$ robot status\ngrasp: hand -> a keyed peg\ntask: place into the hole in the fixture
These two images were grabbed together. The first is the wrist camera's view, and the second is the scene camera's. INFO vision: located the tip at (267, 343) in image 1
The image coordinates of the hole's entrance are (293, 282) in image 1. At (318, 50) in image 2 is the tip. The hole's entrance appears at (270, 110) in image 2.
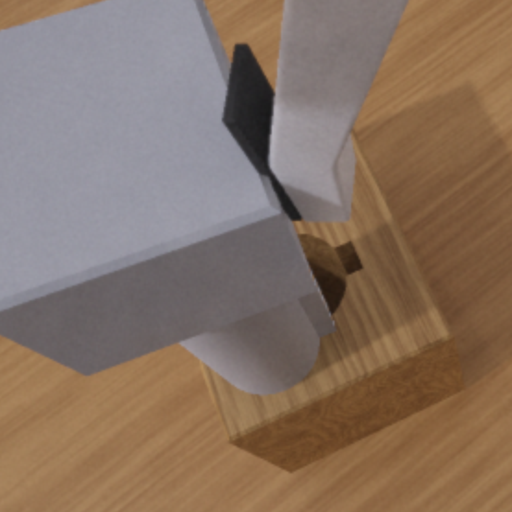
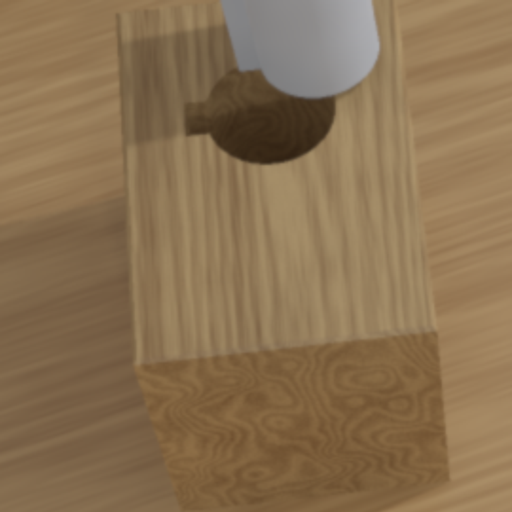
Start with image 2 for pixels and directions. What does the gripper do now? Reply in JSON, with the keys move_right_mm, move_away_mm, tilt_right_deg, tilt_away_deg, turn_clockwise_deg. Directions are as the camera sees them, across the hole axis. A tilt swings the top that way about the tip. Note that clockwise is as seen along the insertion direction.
{"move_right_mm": -12.8, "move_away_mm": -13.0, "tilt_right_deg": 3, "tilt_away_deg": -4, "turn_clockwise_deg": -3}
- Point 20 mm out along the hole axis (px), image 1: (274, 257)
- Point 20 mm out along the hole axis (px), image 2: (259, 53)
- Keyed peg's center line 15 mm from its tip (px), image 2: (308, 4)
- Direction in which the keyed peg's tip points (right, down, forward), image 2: [0.09, 0.51, 0.85]
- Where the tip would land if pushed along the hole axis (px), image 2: (319, 55)
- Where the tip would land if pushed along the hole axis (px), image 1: (269, 345)
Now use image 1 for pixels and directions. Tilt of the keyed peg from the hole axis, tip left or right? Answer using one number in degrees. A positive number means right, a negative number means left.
-4.5
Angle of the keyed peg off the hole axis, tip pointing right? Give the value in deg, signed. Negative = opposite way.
-4.5
